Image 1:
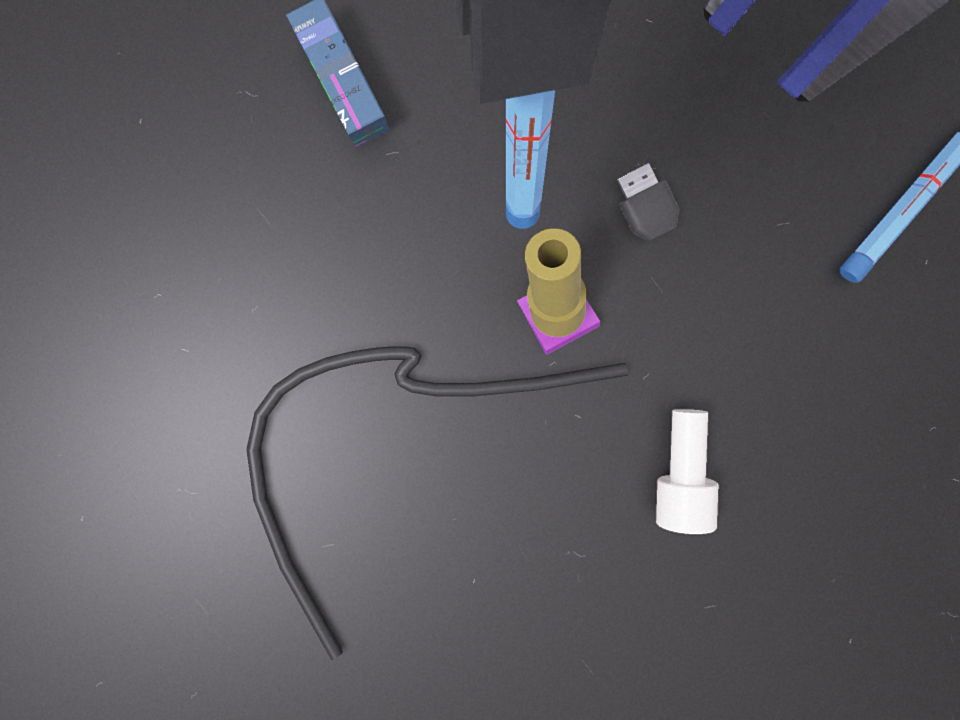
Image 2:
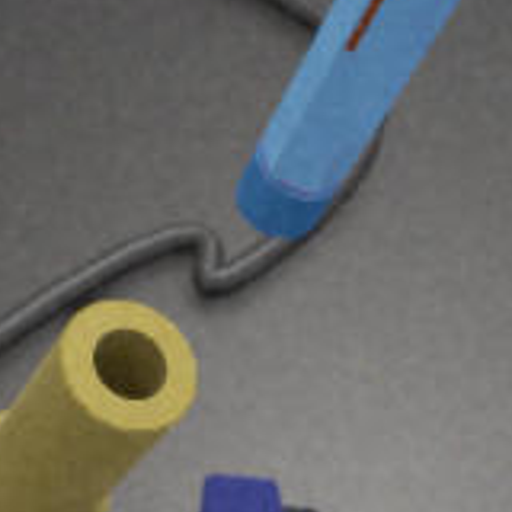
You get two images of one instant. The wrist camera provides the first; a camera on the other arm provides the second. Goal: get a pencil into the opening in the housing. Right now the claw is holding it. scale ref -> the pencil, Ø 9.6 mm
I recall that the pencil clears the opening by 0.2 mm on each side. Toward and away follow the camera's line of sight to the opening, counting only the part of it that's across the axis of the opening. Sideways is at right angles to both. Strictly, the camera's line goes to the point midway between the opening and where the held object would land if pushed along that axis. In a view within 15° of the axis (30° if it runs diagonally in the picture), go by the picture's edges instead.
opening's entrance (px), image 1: (552, 253)
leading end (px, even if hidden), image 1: (522, 214)
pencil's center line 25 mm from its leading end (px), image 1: (525, 174)
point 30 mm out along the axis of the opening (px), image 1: (548, 211)
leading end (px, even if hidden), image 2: (274, 206)
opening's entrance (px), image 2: (130, 363)
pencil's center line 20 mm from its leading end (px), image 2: (337, 99)
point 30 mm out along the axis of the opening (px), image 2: (226, 245)
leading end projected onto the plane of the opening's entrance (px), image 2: (168, 333)
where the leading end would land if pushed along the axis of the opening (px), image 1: (530, 257)
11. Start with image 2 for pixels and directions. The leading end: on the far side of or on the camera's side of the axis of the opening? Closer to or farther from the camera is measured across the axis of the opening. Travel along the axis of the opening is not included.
far side
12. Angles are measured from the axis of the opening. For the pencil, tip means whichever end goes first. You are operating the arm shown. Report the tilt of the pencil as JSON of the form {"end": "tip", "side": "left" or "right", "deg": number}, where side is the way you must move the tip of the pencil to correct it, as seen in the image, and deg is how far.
{"end": "tip", "side": "left", "deg": 6}
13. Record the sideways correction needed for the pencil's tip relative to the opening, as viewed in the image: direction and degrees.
Left, 6°
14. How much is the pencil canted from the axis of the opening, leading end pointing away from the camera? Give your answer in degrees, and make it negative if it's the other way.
4
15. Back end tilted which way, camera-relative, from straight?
Toward the camera.
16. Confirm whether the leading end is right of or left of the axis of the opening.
right
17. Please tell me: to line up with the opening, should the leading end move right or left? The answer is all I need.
left
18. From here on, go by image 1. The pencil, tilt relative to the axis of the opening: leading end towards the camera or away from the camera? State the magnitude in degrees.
5° away
